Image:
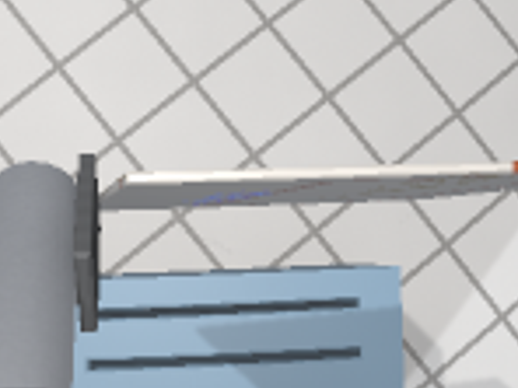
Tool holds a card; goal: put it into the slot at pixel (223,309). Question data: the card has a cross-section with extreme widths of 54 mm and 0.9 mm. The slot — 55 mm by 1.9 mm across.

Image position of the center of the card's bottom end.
(256, 203)
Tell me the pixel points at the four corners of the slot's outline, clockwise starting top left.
(88, 310), (356, 298), (356, 307), (88, 319)
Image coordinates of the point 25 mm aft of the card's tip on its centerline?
(293, 197)
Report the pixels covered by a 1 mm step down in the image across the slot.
5.0
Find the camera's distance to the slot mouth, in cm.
21.2 cm
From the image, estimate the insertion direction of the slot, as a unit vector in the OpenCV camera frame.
[-0.07, 0.06, 1.00]
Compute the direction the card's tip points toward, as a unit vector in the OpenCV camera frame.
[-0.17, 0.05, 0.98]
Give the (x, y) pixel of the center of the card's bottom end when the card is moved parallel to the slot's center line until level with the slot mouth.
(235, 213)
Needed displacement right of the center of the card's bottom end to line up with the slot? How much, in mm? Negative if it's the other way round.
-2.3
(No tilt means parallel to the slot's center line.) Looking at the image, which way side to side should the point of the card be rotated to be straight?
Right
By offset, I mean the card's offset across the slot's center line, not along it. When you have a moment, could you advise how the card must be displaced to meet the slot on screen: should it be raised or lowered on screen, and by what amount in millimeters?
Lowered, 19.3 mm
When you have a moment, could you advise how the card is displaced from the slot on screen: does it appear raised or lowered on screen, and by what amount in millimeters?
Raised, 19.3 mm
